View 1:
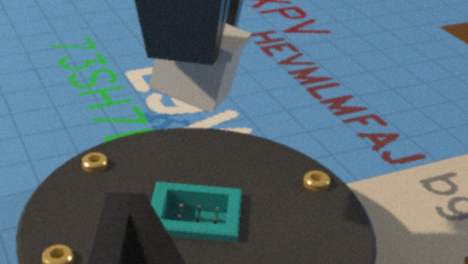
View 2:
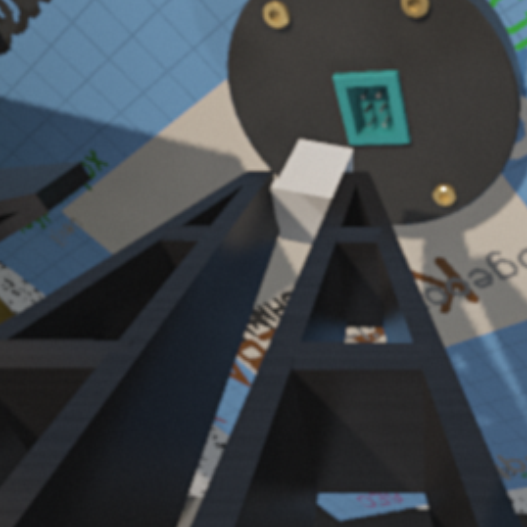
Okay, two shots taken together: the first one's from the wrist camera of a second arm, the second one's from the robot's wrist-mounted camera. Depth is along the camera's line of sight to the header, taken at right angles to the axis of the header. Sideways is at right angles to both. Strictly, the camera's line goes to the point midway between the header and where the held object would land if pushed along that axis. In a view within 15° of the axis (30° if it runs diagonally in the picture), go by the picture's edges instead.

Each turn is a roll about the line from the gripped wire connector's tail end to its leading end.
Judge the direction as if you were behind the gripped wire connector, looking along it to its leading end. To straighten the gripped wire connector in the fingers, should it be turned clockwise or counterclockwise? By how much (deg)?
Counterclockwise, 6°
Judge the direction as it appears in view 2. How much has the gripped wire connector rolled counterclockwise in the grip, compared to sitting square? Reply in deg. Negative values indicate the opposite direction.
-6
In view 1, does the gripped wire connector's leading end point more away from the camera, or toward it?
Away
